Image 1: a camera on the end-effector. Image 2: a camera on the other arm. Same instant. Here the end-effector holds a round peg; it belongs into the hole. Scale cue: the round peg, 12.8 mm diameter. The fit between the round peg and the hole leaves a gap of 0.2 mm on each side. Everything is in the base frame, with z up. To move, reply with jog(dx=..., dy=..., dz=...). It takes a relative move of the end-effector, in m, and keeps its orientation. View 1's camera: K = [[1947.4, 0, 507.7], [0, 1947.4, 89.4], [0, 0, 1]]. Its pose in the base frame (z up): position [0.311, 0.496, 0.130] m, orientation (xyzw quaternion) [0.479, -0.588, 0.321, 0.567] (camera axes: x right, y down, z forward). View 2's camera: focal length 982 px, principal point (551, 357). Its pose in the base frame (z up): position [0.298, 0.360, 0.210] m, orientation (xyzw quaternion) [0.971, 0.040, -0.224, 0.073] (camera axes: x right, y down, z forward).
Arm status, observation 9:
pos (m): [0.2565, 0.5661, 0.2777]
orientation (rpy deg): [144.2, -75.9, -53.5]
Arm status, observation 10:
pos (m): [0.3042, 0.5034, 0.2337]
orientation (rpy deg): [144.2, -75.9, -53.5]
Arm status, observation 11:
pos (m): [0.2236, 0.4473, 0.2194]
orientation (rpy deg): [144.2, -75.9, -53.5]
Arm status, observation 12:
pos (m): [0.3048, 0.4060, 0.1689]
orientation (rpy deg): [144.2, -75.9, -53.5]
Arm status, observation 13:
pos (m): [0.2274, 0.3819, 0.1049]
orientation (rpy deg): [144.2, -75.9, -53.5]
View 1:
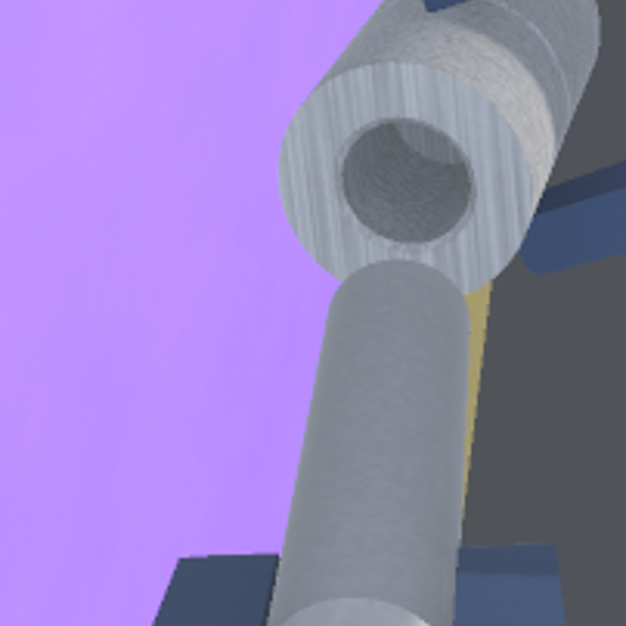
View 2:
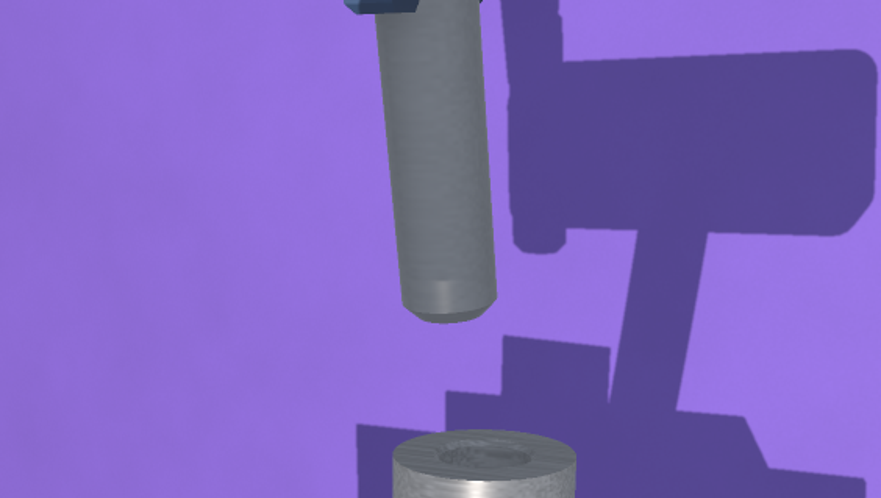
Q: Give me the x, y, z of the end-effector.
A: [0.2274, 0.3819, 0.1049]
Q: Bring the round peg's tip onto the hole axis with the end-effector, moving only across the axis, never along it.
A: jog(dx=0.0032, dy=0.0001, dz=-0.0045)
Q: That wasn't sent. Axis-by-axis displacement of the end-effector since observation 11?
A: [0.0038, -0.0654, -0.1145]
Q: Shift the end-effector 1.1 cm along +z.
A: jog(dx=0.0000, dy=0.0000, dz=0.0110)
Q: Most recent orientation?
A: [144.2, -75.9, -53.5]
